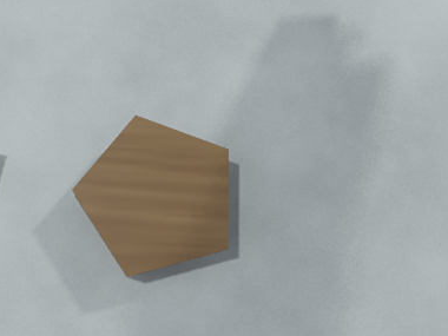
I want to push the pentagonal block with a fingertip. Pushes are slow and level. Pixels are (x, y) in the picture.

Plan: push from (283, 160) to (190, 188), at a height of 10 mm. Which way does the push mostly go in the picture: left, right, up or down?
left

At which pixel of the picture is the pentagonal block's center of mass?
(156, 198)

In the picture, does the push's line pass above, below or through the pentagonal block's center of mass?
Through it

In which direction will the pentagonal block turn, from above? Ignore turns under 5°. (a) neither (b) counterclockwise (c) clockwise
a
